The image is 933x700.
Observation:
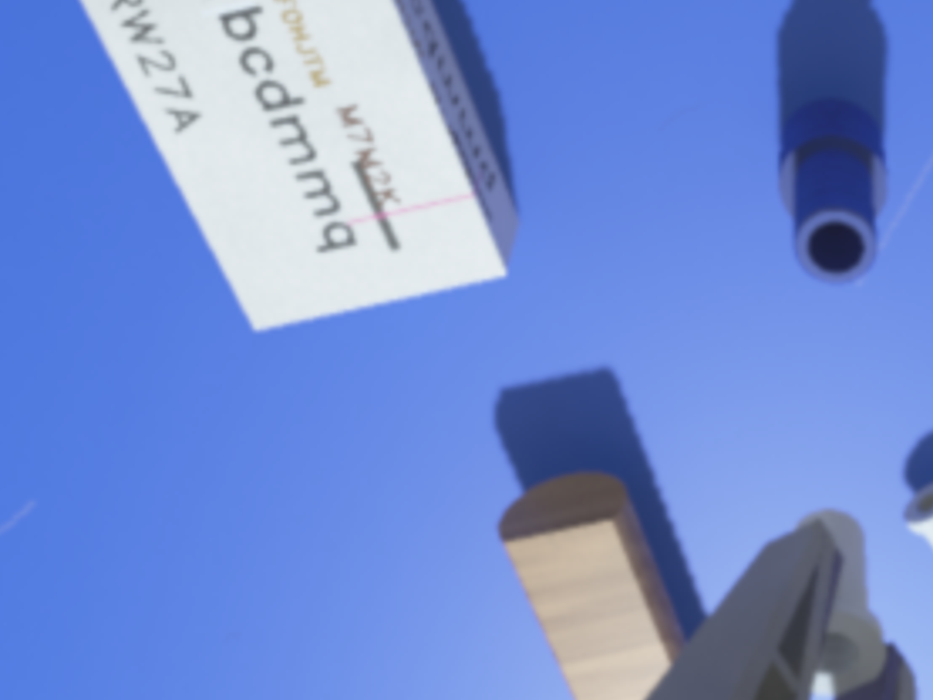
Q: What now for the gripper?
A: Move the grasped part 1.8 mm right and 4.4 mm away from the camera. Then guide it straight in.
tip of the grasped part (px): (828, 539)
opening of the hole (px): (835, 247)
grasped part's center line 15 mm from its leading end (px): (830, 637)
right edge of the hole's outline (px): (865, 247)
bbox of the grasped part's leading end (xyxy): [791, 508, 865, 569]
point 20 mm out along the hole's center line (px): (838, 323)
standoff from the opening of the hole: 70.6 mm
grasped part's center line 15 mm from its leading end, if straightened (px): (830, 637)
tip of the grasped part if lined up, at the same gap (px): (848, 577)
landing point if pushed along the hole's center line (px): (820, 214)
